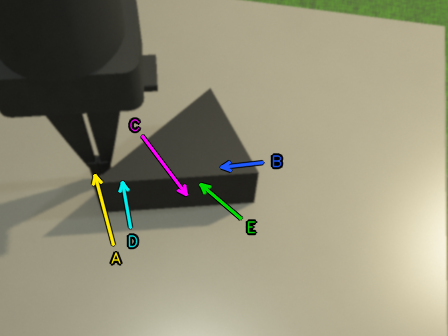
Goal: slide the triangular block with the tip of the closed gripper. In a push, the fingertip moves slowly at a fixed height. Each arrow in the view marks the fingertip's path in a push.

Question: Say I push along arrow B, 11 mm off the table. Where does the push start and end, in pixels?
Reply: From (262, 162) to (222, 167)

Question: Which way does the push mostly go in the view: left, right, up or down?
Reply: left

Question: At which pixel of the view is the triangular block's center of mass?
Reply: (189, 162)

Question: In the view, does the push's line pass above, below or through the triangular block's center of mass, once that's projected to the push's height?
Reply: Through it

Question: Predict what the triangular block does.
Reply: It slides along with almost no turn.
